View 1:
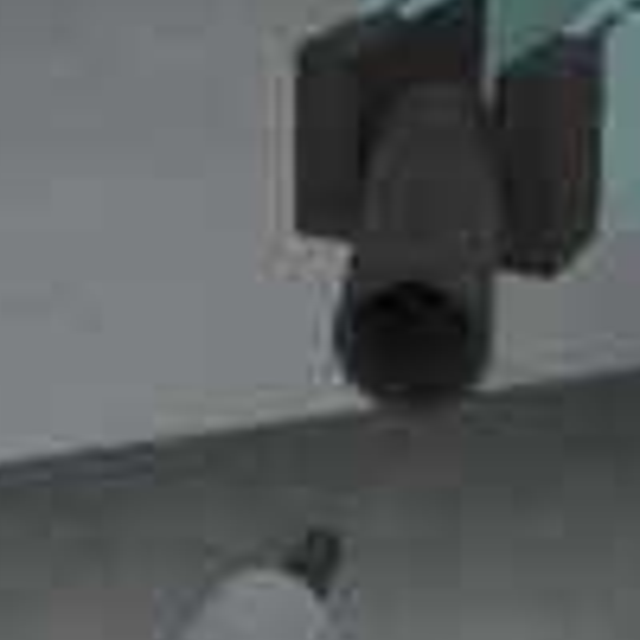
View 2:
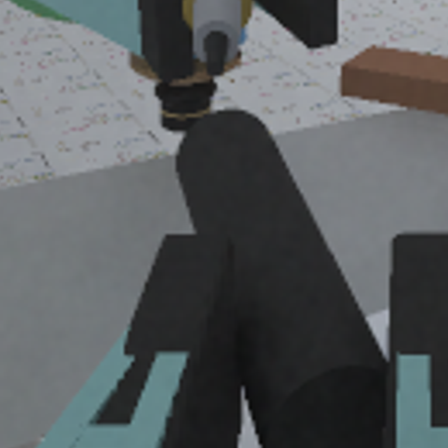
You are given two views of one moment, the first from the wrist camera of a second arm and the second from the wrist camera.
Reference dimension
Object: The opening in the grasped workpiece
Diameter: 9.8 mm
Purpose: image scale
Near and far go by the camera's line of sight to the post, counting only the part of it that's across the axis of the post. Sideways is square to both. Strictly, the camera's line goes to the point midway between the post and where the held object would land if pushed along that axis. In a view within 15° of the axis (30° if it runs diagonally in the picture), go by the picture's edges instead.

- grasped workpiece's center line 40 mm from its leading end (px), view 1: (435, 169)
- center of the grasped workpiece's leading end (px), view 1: (412, 341)
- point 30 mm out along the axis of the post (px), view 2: (211, 172)
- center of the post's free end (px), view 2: (215, 70)
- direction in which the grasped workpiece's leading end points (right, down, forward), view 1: [-0.15, 0.20, -0.97]
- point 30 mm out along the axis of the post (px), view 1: (437, 359)
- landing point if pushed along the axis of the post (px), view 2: (226, 58)
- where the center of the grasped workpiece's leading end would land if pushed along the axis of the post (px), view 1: (297, 517)
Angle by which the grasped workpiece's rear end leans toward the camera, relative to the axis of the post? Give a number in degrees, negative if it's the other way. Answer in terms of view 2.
2
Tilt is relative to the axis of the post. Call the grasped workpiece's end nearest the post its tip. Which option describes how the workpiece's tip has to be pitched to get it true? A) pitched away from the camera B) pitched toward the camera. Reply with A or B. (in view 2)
B
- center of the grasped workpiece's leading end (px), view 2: (224, 155)
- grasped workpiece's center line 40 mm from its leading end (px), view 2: (308, 361)
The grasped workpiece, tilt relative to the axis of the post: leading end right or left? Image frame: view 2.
left
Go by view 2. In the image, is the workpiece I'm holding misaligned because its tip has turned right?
No
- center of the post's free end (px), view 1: (323, 546)
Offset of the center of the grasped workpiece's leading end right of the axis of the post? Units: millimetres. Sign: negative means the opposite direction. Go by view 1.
-2.3
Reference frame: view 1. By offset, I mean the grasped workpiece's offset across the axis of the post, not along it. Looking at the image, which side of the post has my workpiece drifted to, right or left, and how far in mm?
Left, 2.3 mm
